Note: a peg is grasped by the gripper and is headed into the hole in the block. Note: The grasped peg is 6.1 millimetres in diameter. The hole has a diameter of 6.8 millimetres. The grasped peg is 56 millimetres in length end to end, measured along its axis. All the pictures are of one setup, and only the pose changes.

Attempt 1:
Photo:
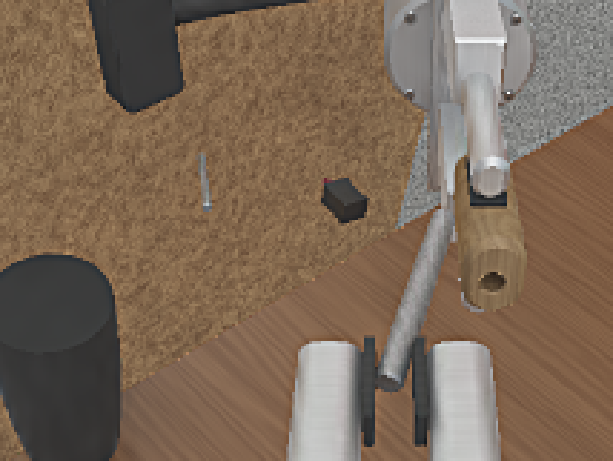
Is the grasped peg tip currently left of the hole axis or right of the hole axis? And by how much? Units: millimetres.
left, 10.6 mm
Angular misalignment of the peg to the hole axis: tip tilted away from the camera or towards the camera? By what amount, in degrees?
away, 2°

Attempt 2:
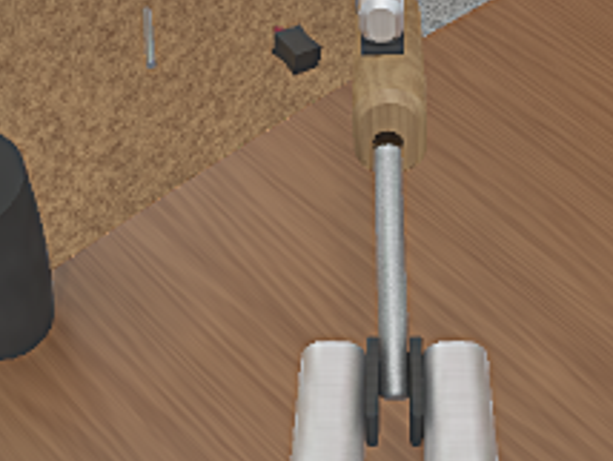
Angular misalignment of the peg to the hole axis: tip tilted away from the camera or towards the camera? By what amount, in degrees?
towards, 20°

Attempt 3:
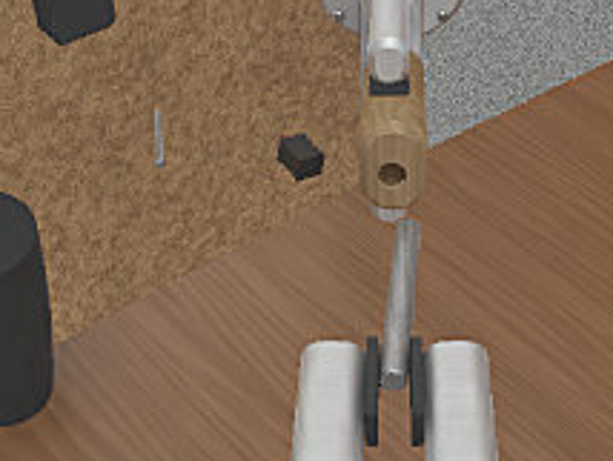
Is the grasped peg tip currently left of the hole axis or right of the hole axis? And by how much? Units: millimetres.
right, 4.0 mm
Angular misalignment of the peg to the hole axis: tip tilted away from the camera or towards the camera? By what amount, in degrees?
away, 5°

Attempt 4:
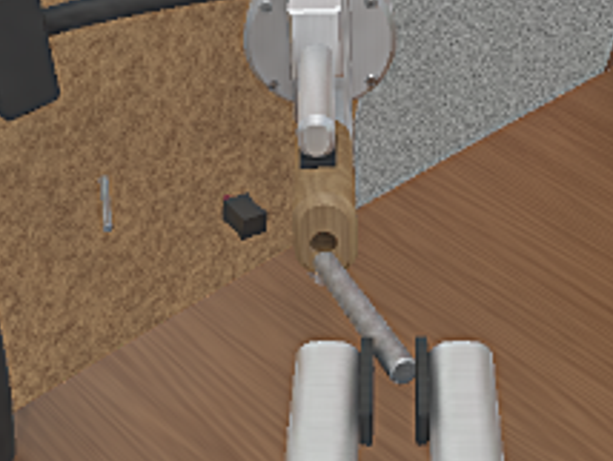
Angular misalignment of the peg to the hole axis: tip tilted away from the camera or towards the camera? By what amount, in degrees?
away, 13°

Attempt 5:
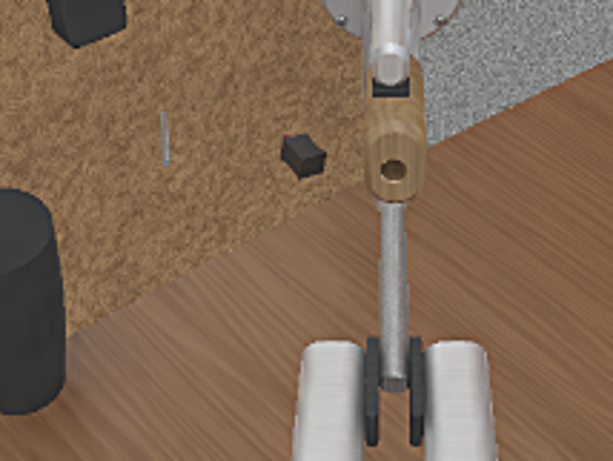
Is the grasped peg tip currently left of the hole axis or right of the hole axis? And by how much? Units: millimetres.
left, 0.1 mm
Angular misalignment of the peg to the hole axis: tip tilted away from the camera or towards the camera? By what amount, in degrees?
0°

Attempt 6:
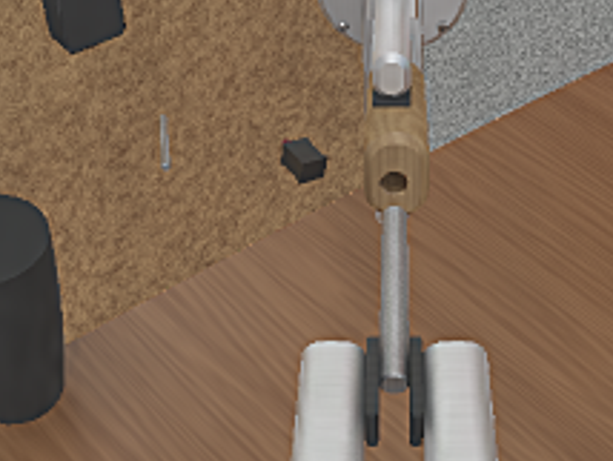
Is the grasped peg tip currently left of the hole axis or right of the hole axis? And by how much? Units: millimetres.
0.0 mm
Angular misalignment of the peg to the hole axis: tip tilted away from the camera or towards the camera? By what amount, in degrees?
0°

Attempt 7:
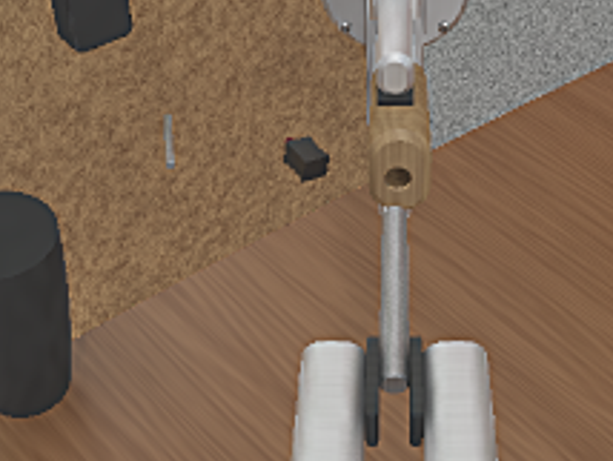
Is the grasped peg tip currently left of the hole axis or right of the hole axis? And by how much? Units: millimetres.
left, 0.9 mm
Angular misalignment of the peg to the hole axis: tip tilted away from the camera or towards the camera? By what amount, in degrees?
0°

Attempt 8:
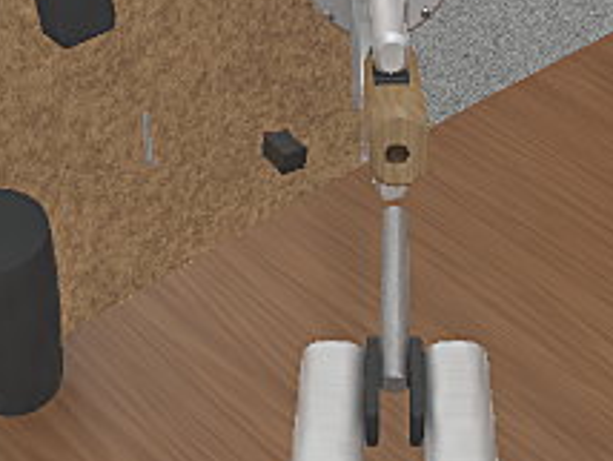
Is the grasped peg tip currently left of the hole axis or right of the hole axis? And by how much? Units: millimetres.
left, 2.1 mm
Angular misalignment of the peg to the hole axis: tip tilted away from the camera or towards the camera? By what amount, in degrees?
0°
